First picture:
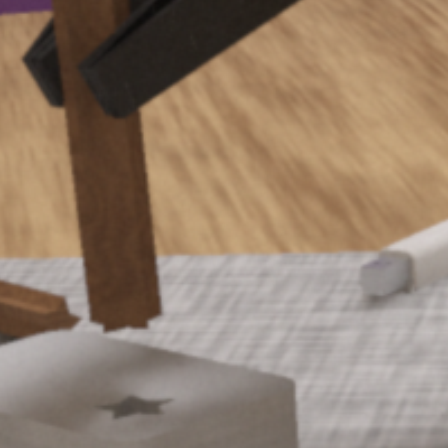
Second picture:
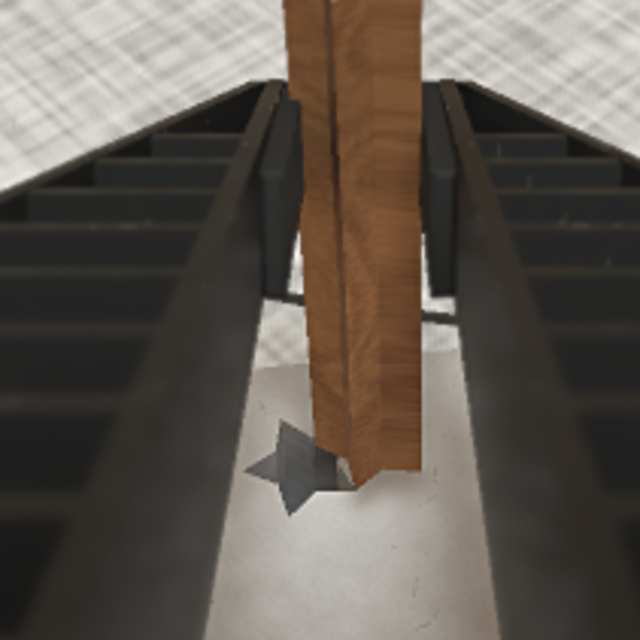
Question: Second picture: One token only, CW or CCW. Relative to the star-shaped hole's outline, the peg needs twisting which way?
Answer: CCW
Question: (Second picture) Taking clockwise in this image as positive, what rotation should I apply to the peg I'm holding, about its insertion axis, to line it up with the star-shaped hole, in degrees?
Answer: -6°
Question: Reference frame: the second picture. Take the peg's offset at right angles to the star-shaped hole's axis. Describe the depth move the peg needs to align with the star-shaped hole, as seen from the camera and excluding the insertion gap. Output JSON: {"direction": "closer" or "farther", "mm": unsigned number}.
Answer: {"direction": "farther", "mm": 6.2}
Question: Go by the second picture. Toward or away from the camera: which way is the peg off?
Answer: Toward the camera
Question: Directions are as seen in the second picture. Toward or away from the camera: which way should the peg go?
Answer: Away from the camera
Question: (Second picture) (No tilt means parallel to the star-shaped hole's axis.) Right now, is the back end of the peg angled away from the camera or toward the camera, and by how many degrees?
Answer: Away from the camera, 3 degrees
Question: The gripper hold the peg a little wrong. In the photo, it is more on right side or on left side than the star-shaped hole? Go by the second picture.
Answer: Right side
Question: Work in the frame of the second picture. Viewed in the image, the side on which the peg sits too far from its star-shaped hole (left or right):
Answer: Right
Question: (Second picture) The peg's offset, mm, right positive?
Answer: 8.8 mm
